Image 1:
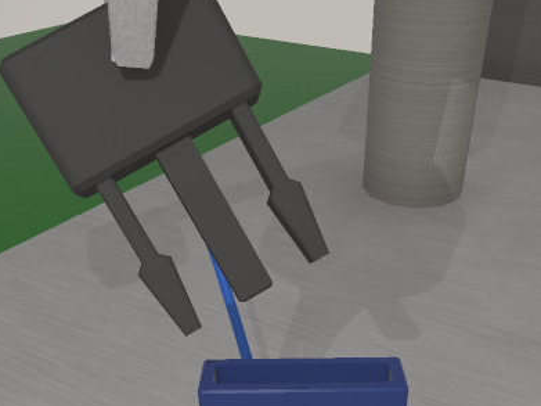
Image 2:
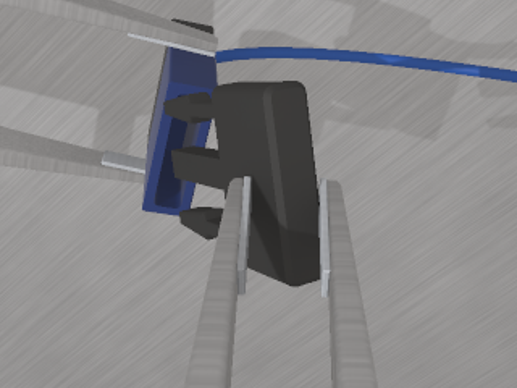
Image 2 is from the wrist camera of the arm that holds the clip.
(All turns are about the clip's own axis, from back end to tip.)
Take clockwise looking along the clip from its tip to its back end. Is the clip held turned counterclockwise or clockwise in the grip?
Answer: Clockwise
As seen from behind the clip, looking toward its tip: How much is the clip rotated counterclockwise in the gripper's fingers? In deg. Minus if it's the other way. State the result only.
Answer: 9
